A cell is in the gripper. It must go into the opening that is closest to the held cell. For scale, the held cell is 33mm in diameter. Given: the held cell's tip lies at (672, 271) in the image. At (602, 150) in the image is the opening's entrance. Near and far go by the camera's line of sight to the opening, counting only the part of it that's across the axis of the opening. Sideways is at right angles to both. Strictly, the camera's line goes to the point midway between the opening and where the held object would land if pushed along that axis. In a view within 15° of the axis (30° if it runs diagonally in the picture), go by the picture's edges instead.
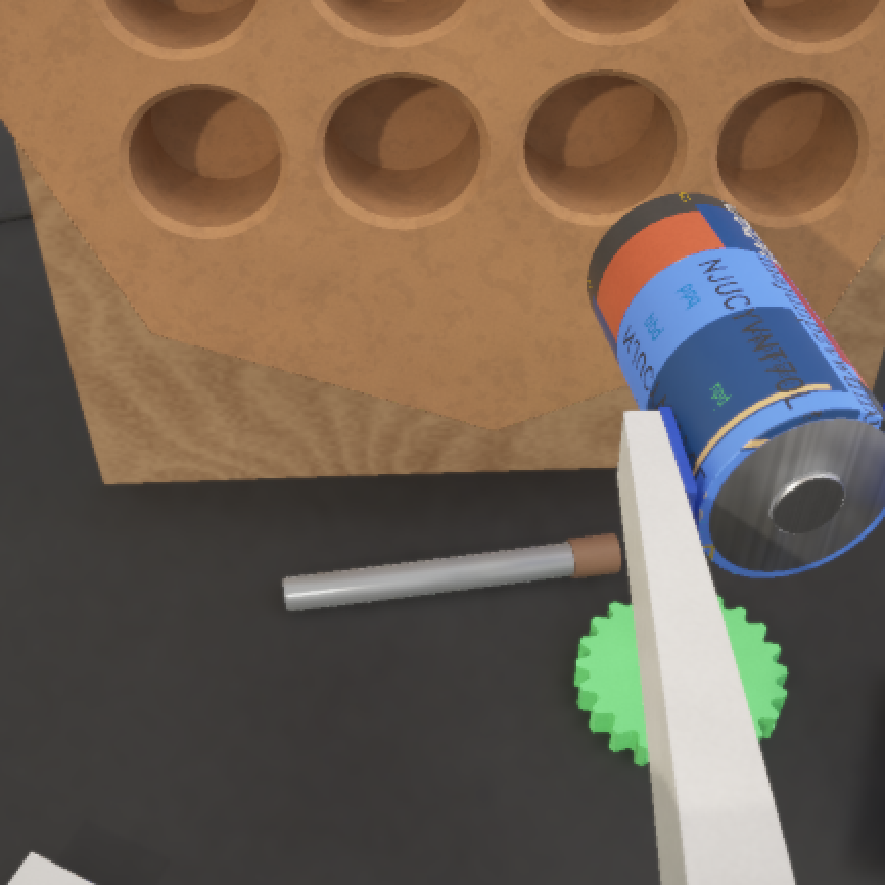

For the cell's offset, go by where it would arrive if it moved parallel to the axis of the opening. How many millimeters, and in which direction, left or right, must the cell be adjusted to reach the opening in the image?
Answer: 4.3 mm, left

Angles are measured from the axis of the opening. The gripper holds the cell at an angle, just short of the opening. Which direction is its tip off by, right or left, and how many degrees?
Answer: Left, 6.3 degrees

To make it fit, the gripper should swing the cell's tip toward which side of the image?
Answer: Right

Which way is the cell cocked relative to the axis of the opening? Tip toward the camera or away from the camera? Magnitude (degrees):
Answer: 3.8° toward

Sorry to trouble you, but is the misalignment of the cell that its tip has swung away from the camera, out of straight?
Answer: No
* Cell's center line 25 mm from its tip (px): (720, 350)
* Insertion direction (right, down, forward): [-0.02, -0.69, 0.73]
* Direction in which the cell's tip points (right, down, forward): [-0.14, -0.69, 0.71]
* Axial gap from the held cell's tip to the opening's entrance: 53.0 mm
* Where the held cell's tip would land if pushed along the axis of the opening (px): (622, 150)
